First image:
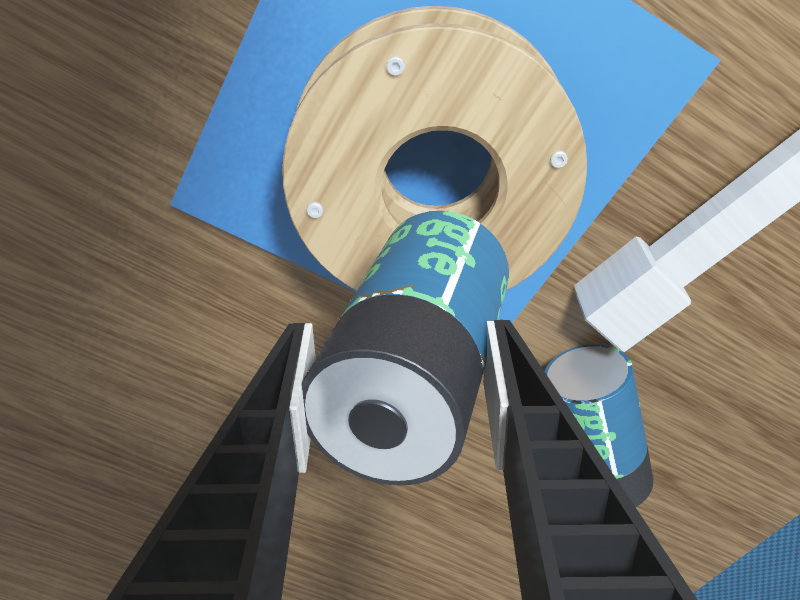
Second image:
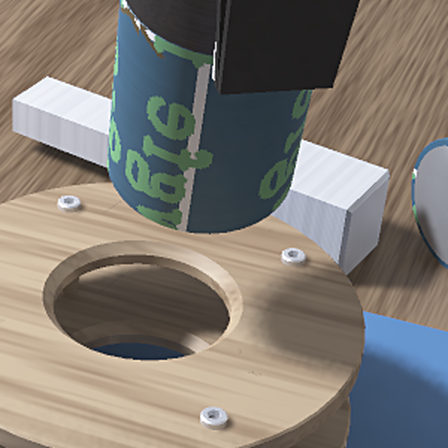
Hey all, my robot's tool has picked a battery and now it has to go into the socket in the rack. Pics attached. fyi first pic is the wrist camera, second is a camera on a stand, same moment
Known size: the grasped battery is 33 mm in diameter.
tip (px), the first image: (445, 268)
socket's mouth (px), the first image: (440, 190)
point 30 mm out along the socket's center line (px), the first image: (446, 241)
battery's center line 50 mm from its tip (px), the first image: (393, 387)
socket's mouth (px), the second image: (142, 297)
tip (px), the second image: (199, 165)
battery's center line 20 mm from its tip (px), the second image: (212, 82)
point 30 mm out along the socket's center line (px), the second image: (151, 161)
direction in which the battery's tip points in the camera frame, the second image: [-0.01, 0.62, 0.78]
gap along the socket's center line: 2.9 cm
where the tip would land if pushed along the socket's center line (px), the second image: (187, 294)
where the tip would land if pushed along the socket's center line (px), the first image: (440, 217)
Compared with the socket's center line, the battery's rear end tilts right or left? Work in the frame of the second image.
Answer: right
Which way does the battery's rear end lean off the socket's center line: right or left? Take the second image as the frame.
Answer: right
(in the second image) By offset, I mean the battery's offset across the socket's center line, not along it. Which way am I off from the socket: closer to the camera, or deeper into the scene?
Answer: Deeper into the scene.
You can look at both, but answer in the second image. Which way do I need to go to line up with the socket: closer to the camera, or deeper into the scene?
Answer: Closer to the camera.
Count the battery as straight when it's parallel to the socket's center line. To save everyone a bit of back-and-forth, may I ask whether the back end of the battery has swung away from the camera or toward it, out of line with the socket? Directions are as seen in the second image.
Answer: Toward
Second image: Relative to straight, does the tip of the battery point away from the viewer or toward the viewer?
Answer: away
